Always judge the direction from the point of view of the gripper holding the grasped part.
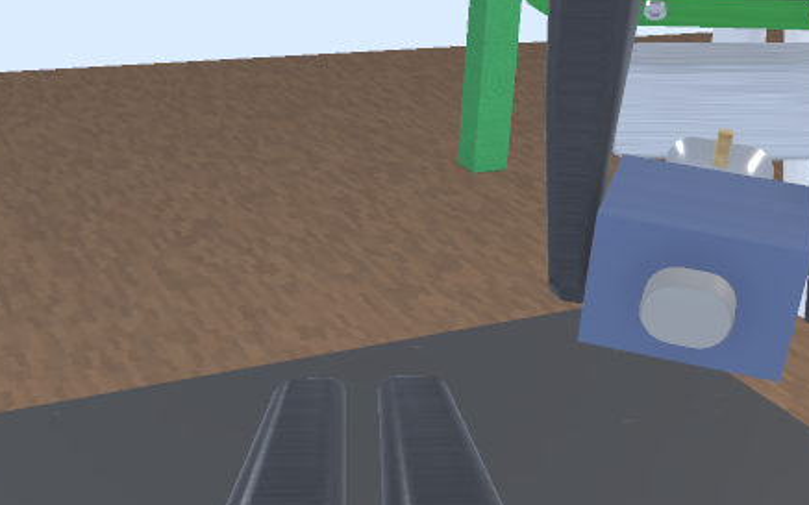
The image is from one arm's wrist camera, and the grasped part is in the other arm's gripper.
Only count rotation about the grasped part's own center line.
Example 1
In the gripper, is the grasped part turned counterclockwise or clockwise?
Counterclockwise
